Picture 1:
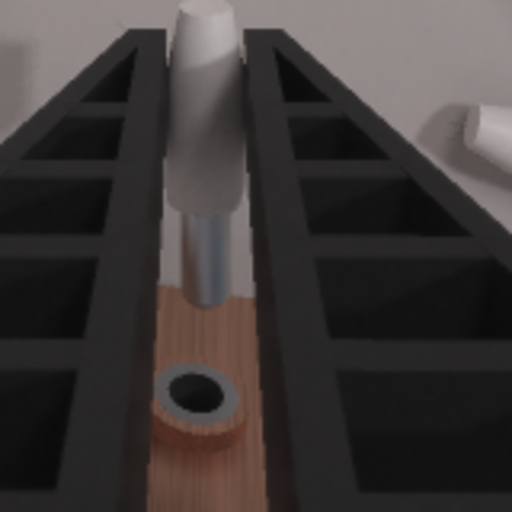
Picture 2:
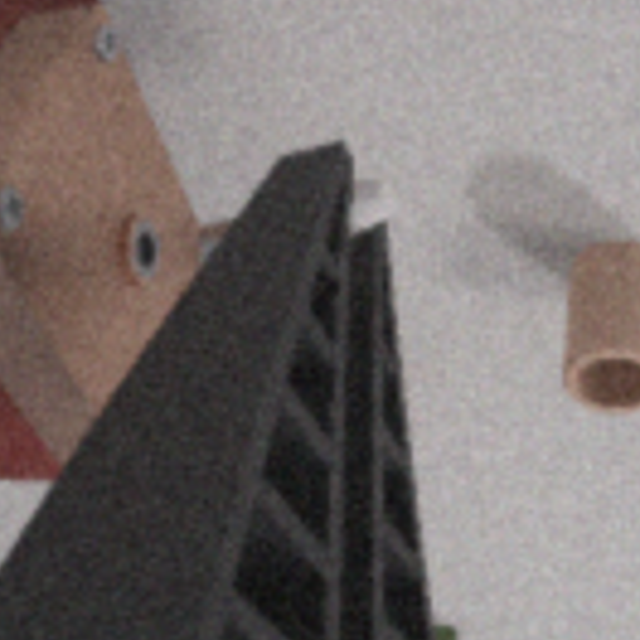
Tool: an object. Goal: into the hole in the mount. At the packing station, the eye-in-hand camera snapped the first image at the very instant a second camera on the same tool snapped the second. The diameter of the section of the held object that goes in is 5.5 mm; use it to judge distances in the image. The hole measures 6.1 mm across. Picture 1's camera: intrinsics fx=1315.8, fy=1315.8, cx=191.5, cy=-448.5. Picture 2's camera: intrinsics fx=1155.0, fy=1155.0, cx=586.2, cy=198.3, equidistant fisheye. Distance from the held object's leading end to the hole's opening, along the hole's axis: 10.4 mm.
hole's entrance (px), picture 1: (196, 393)
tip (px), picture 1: (206, 299)
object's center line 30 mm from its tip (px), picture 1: (205, 21)
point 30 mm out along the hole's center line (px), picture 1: (236, 128)
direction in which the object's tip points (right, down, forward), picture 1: [0.00, 1.00, -0.01]
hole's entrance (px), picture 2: (146, 249)
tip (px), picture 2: (203, 242)
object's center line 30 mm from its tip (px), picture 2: (378, 199)
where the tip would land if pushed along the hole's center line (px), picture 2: (146, 246)
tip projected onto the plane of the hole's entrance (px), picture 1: (192, 389)
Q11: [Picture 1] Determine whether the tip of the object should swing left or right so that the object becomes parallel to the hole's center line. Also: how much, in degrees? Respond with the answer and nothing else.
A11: left, 9°
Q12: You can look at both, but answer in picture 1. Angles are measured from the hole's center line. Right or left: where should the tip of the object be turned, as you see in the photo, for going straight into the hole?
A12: left
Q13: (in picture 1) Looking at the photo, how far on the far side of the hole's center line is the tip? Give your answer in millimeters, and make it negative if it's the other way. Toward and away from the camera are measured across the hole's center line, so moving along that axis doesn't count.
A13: 0
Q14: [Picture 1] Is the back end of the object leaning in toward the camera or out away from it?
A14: away
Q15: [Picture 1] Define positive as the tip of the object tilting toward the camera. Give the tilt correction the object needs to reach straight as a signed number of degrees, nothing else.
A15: -4
